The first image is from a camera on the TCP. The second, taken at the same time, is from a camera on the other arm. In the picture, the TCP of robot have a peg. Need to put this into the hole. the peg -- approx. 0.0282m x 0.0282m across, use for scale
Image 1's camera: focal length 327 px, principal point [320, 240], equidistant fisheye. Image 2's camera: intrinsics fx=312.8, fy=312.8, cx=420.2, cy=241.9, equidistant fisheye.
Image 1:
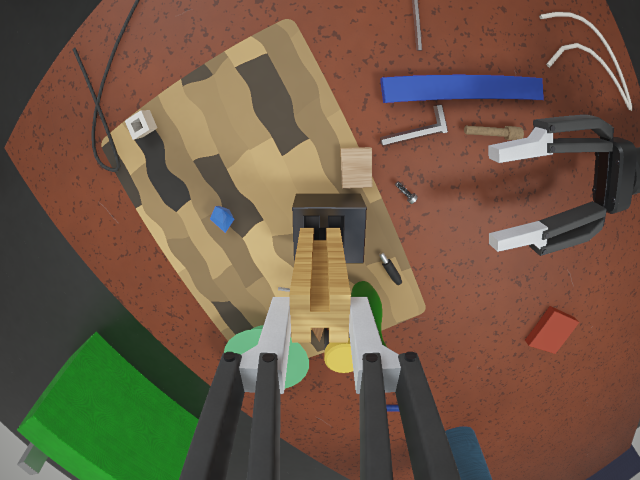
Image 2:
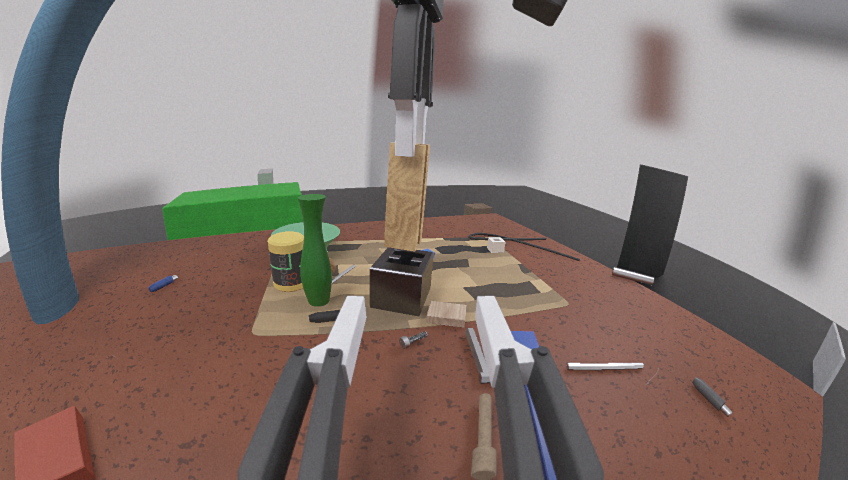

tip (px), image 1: [320, 246]
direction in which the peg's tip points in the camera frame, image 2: [-0.08, 0.93, 0.35]
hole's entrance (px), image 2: [406, 257]
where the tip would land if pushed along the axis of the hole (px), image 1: [320, 239]
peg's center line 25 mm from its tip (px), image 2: [405, 217]
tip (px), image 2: [403, 243]
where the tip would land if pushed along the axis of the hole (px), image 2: [402, 255]
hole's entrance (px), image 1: [323, 235]
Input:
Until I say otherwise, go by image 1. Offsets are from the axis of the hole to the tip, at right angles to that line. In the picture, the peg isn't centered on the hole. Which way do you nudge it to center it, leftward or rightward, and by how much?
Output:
Rightward, 2.9 mm
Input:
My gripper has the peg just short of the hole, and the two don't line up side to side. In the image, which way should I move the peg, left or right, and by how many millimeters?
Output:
Right, 2.9 mm
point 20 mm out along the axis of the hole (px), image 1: [324, 246]
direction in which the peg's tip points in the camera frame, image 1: [0.00, -0.37, 0.93]
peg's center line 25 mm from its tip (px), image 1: [320, 261]
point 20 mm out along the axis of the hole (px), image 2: [406, 237]
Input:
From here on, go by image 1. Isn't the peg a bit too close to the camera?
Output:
No
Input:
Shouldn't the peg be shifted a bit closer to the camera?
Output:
Yes
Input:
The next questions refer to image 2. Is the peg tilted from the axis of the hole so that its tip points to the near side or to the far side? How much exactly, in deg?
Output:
0 deg
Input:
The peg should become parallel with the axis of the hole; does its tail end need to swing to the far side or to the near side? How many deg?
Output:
0 deg
